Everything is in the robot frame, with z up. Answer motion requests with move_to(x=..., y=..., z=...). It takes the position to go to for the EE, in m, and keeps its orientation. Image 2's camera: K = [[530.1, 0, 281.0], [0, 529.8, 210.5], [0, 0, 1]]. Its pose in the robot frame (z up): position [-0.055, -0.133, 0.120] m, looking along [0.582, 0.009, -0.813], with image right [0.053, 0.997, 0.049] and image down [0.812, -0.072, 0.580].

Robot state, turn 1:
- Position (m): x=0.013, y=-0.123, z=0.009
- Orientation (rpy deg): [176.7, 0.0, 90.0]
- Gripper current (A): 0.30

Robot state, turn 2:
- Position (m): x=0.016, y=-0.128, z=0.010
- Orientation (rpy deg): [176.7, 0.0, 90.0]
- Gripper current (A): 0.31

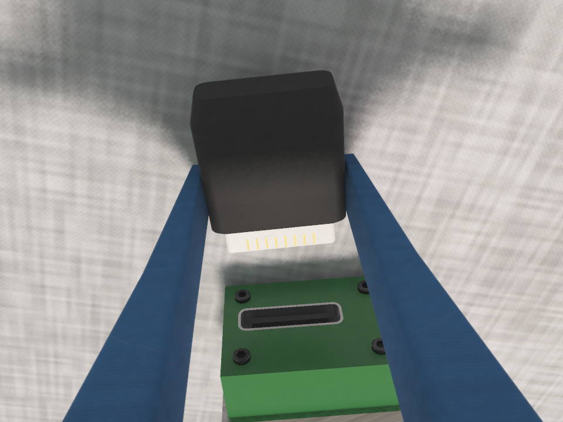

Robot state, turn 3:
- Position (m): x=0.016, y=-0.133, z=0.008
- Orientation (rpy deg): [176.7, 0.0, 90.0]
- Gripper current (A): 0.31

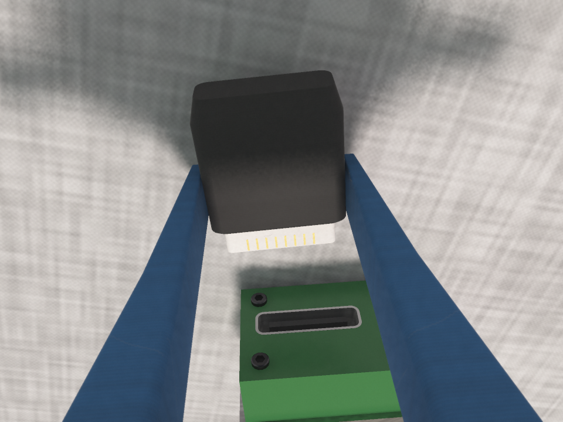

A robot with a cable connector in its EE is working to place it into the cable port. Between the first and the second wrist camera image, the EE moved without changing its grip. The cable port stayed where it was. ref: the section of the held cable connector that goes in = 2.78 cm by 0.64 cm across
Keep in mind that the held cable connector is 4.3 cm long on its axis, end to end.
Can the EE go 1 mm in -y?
move_to(x=0.016, y=-0.134, z=0.008)

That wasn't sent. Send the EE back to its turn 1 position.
move_to(x=0.013, y=-0.123, z=0.009)

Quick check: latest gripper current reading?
0.31 A
